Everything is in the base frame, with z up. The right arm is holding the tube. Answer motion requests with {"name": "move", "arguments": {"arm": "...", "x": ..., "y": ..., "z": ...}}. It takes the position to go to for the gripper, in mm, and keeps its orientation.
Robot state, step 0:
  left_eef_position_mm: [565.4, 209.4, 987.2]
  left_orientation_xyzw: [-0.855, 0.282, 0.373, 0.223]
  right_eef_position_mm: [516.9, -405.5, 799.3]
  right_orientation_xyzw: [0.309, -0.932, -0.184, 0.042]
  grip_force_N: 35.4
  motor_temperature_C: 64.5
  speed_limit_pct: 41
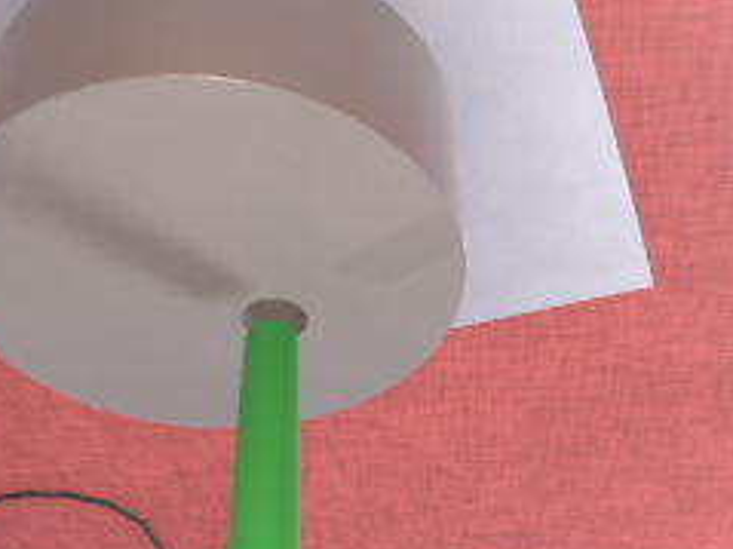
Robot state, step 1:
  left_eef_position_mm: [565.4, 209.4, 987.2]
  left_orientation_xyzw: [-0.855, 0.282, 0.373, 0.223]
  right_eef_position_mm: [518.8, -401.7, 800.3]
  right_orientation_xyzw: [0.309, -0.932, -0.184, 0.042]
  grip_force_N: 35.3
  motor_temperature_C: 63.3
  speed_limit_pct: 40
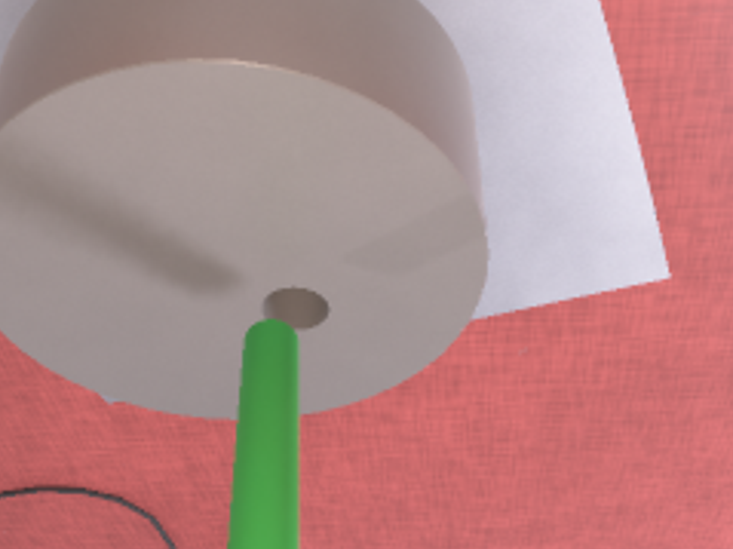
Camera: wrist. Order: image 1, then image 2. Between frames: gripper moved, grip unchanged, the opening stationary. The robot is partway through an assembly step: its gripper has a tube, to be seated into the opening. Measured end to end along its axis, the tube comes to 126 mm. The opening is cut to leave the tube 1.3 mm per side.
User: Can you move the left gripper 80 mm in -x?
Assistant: {"name": "move", "arguments": {"arm": "left", "x": 485.4, "y": 209.4, "z": 987.2}}
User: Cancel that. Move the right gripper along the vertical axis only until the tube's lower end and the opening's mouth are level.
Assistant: {"name": "move", "arguments": {"arm": "right", "x": 518.8, "y": -401.7, "z": 791.1}}
